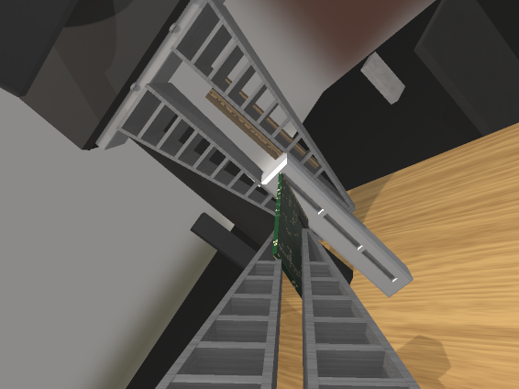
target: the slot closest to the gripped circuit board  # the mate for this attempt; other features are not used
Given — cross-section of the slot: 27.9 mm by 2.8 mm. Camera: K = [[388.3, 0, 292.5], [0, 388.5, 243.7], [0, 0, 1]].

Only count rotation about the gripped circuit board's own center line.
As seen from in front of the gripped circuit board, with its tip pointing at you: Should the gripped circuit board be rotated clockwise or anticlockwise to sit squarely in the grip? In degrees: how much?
Anticlockwise, 28°
